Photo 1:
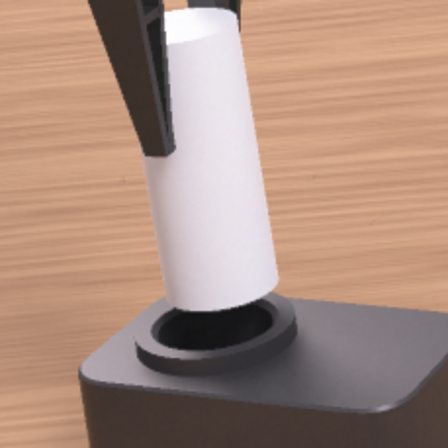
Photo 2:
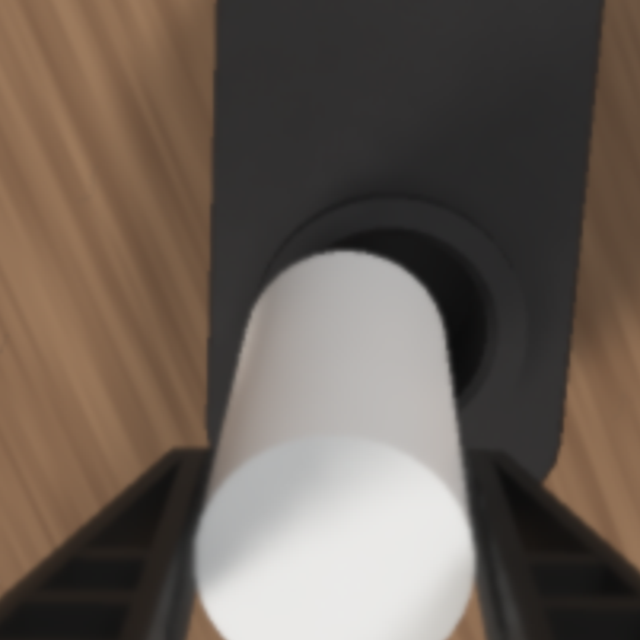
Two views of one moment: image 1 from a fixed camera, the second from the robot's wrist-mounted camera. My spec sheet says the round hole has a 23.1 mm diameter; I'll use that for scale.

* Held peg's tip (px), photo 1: (222, 287)
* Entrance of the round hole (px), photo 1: (214, 322)
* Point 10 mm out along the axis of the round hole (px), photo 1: (208, 276)
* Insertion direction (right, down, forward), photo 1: [0.07, 0.95, 0.31]
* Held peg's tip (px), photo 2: (345, 348)
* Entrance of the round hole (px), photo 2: (389, 334)
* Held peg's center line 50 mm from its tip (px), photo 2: (334, 535)
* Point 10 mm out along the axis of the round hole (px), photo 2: (391, 358)
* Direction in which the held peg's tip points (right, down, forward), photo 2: [0.07, -0.35, 0.94]
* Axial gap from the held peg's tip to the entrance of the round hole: 5 mm
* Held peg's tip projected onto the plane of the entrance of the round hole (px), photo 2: (344, 335)
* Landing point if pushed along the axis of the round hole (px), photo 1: (225, 311)
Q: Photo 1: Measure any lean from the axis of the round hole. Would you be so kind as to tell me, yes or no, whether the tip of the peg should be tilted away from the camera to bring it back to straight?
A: Yes
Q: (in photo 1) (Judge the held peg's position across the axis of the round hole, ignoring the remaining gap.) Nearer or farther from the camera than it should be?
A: farther
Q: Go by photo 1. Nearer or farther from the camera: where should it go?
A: nearer
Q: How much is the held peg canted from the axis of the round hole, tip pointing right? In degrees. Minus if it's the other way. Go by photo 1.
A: 2
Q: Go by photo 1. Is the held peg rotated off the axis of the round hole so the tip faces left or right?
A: Right
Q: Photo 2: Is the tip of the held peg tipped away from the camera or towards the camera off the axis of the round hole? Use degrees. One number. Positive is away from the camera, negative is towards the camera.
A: -2
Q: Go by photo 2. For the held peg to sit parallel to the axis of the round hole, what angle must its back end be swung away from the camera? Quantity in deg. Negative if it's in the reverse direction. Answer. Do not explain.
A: -2
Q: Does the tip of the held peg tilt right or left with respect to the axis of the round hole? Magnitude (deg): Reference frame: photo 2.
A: Right, 1°
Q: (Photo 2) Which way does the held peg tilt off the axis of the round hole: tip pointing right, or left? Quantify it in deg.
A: Right, 1°
